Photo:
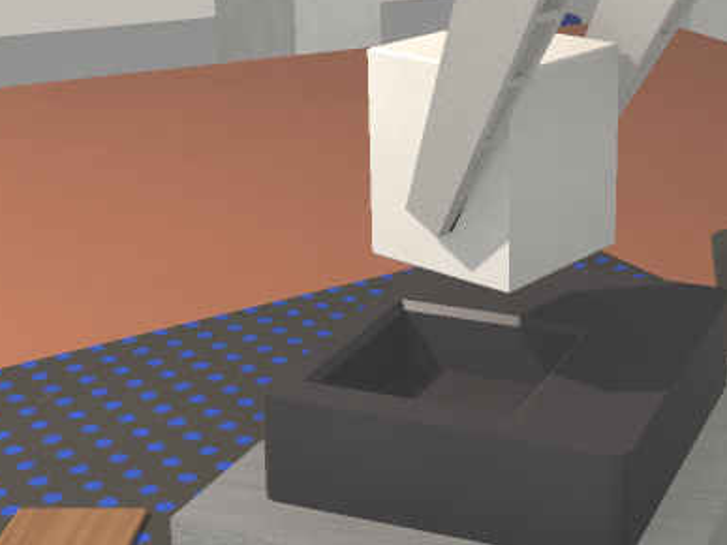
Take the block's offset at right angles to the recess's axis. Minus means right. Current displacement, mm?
-10.2 mm

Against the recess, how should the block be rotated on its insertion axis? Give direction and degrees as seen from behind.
Anticlockwise 17°

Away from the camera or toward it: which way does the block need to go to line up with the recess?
toward

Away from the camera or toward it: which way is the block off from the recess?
away
